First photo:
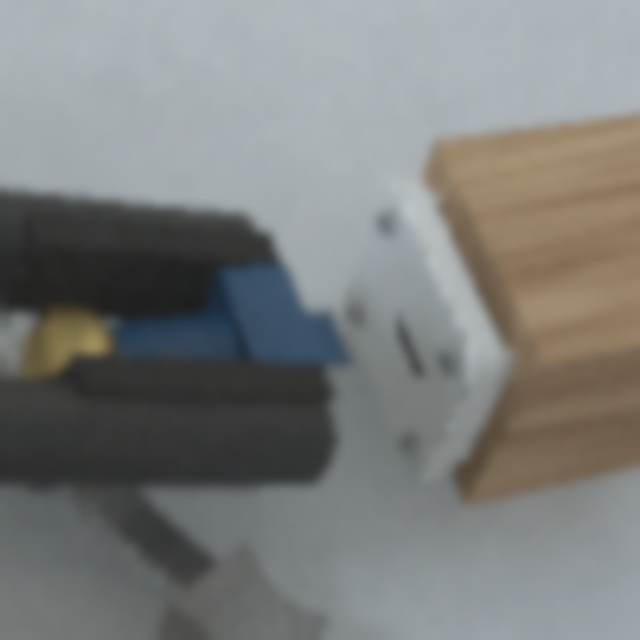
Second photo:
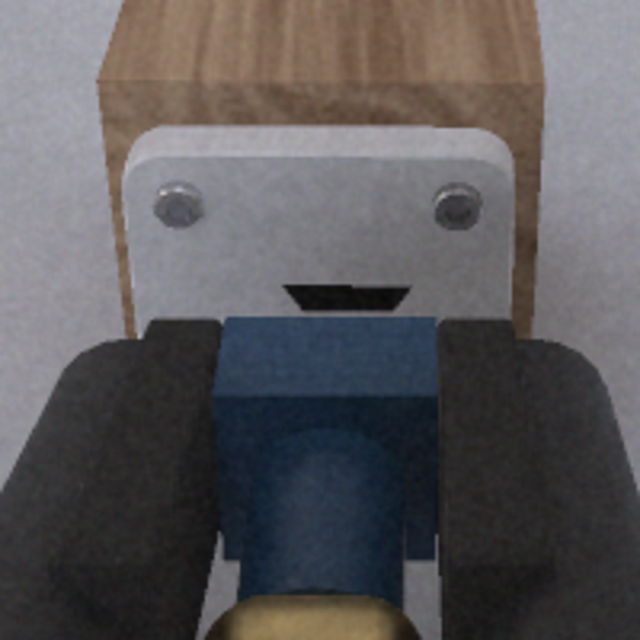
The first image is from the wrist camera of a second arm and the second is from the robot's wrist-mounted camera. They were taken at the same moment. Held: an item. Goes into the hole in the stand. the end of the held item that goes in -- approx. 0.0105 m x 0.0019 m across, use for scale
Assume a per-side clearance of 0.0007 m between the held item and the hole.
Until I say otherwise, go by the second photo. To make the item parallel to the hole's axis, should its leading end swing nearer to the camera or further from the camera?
Nearer

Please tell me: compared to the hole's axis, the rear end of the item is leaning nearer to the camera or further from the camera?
Nearer

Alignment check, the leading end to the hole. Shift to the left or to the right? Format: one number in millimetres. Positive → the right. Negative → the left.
0.8

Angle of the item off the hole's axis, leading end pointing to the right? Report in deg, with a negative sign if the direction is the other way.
0

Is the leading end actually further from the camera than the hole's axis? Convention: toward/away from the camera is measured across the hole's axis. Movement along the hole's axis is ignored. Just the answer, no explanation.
No

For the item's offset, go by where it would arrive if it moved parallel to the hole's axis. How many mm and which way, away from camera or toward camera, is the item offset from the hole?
4.5 mm toward the camera.

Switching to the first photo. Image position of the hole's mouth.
[408, 348]

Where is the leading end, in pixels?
[340, 340]

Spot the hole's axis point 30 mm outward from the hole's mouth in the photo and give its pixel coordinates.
[222, 377]

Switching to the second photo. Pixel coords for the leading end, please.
[336, 343]

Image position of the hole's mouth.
[347, 298]

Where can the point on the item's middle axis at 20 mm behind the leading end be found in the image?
[327, 492]

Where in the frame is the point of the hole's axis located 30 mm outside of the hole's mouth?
[332, 526]

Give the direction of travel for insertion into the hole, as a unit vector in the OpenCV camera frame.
[0.01, -0.52, 0.85]

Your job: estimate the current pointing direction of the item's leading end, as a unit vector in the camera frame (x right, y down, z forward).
[0.00, -0.46, 0.89]

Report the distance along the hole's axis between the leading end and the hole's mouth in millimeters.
12.2 mm

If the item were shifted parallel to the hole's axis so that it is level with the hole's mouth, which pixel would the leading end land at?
[342, 261]

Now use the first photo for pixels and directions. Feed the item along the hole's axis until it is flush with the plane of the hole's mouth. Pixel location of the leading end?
[415, 328]
